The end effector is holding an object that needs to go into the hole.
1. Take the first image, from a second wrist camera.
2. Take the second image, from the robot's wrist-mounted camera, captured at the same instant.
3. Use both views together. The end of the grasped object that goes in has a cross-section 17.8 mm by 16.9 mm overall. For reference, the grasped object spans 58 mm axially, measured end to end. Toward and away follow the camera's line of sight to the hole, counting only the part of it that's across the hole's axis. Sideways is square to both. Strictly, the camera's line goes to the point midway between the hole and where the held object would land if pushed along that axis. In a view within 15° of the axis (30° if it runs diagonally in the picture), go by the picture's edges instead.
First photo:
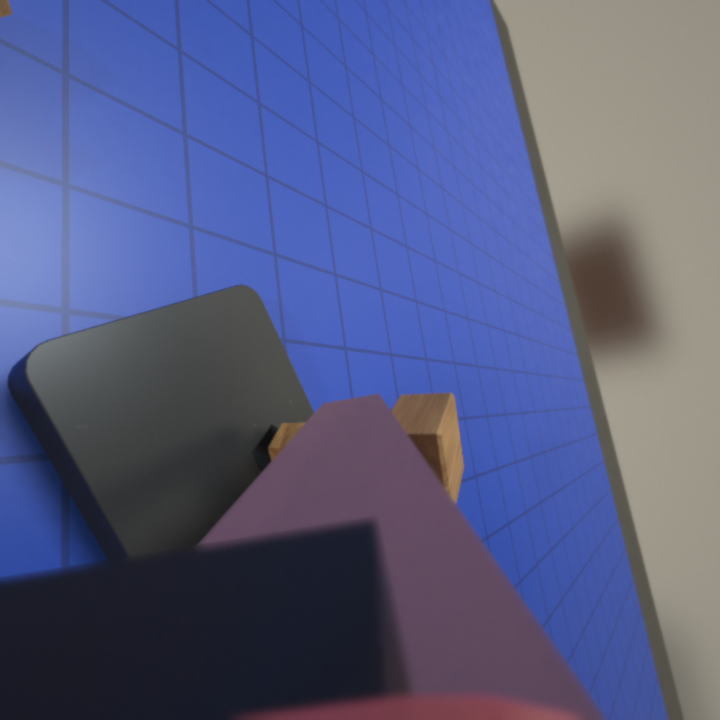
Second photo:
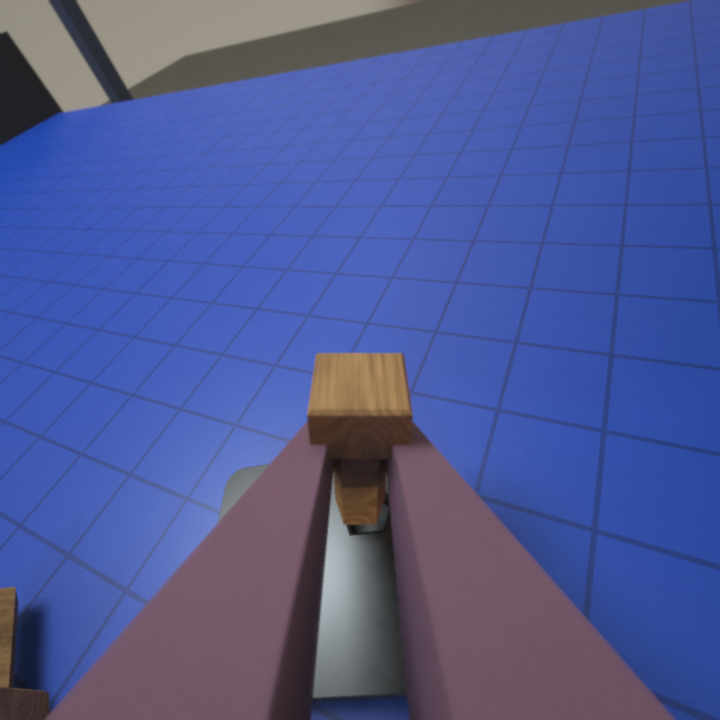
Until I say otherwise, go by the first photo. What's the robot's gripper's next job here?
Tilt the object's back end 8 degrees toward the top of the picture and 17 degrees to the near side, pivoting on its tip. Shift the object 1 mm toward the bottom of the picture and 1 mm to the far side. Then push it straight in.
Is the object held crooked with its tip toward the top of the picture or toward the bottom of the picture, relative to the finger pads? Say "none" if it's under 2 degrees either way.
none
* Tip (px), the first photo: x=281, y=450
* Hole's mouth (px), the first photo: x=277, y=455
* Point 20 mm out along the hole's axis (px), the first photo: x=318, y=449
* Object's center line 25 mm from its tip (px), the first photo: x=348, y=451
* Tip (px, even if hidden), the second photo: x=360, y=507
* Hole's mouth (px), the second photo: x=366, y=509
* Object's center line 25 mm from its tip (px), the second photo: x=360, y=459
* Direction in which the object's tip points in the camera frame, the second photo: [0.00, 0.81, 0.59]
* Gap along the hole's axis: 3 mm
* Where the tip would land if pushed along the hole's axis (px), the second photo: x=362, y=510
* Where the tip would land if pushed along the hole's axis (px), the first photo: x=274, y=451
